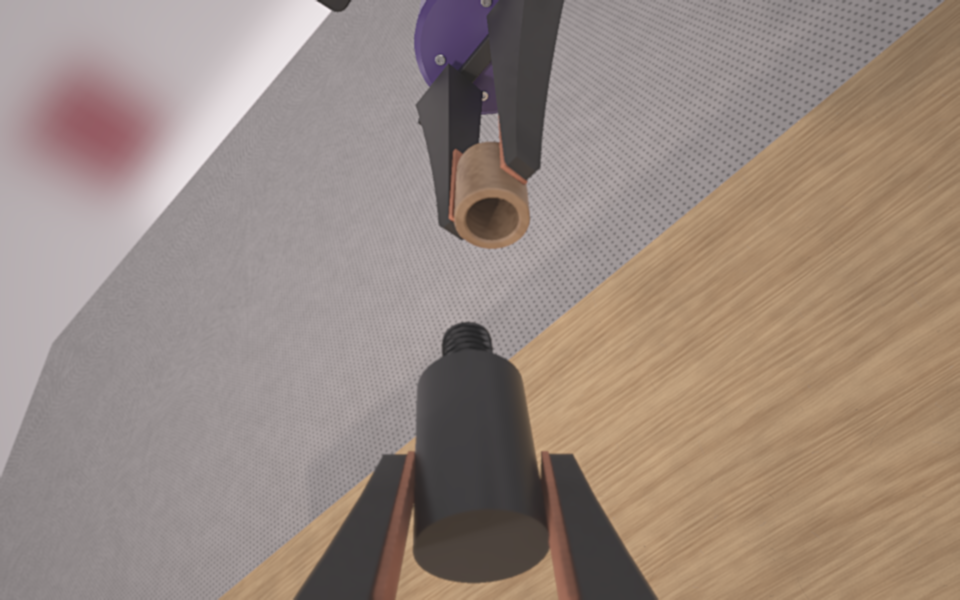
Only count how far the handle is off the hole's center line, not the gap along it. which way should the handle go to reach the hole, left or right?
right

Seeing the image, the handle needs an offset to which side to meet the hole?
The right

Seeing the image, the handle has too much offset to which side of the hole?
The left

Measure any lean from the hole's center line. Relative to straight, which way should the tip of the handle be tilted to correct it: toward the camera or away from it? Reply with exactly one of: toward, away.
toward

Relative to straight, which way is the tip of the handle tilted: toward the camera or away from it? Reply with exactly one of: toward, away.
away

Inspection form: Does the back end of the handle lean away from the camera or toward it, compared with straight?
The back end leans 10° toward the camera.

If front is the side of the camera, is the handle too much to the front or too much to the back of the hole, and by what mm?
Too much to the back, 25 mm.

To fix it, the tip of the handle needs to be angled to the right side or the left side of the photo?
It needs to be angled to the right side.

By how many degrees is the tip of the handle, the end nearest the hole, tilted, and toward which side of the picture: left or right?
4° to the left

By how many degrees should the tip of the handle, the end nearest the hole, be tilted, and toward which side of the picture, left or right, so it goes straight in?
4° to the right
